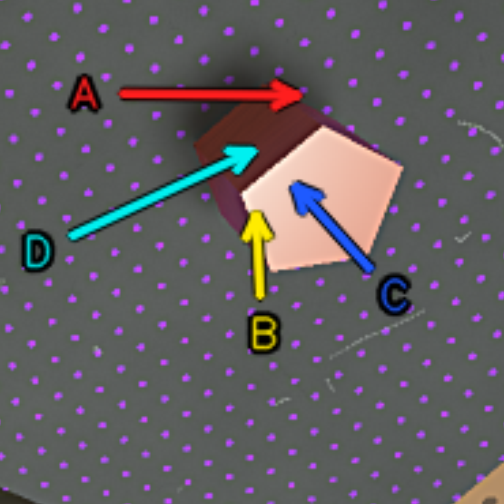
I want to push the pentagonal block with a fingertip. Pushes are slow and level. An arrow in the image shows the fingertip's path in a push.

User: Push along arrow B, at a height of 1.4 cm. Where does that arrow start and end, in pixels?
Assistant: From [260, 295] to [256, 215]

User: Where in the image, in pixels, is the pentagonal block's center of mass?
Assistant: [290, 177]

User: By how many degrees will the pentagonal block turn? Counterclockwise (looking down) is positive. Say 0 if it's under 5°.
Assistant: -10
